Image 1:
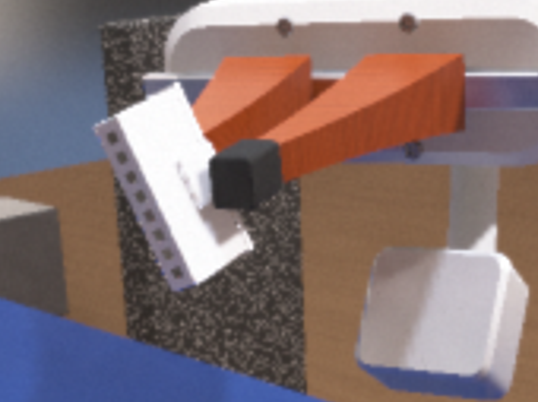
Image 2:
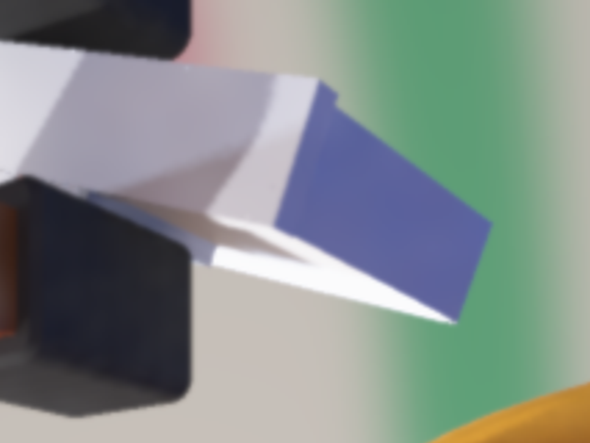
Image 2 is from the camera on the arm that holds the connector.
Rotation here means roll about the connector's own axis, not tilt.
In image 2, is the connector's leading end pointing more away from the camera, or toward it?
away
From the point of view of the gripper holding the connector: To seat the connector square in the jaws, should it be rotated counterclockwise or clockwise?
counterclockwise
